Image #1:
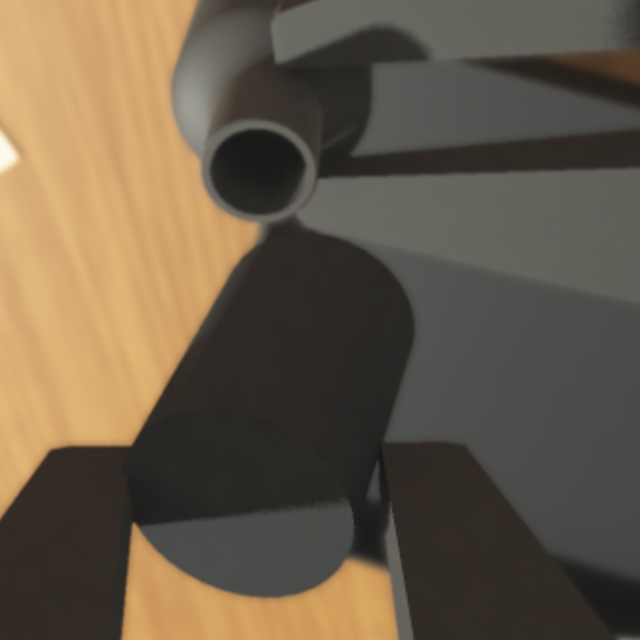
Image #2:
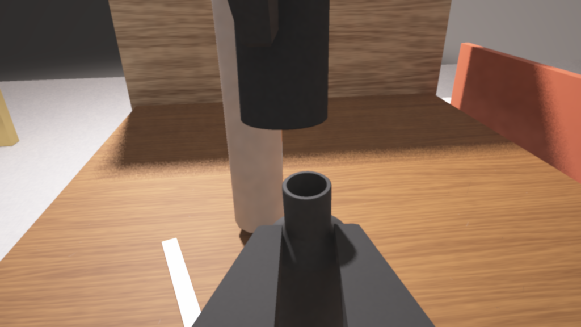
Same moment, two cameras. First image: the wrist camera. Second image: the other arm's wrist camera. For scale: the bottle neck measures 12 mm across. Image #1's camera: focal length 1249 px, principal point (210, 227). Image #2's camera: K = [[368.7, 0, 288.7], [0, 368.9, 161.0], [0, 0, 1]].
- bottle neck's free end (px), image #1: (258, 172)
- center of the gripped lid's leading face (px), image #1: (318, 316)
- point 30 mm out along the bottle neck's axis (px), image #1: (229, 345)
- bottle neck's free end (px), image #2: (306, 184)
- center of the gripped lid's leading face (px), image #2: (284, 118)
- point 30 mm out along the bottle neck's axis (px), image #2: (302, 60)
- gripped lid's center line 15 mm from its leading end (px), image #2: (282, 37)
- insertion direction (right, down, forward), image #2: [0.05, 0.84, 0.53]
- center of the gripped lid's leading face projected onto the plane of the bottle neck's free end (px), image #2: (289, 201)
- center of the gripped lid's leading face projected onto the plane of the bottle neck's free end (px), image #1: (325, 202)

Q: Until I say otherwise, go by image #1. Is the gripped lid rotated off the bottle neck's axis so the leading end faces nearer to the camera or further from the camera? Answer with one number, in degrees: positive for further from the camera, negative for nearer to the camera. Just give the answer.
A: -1.0

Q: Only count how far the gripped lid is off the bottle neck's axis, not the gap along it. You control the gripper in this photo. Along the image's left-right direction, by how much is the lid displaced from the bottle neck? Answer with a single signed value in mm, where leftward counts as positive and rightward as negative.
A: -7.0 mm

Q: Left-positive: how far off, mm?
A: -7.0 mm

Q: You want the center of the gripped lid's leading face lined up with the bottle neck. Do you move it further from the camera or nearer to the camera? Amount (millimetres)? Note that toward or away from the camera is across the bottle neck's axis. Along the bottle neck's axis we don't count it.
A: 2.5 mm nearer

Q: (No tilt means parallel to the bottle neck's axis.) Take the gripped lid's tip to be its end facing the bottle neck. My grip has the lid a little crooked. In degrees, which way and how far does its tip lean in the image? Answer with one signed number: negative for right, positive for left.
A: -11.5°

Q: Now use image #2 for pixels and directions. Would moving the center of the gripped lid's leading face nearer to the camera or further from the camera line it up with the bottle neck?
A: further

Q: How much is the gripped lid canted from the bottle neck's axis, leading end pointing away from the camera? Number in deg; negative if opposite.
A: -11.4

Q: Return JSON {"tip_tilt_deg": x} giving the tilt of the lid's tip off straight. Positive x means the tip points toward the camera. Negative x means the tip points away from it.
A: {"tip_tilt_deg": 11.4}
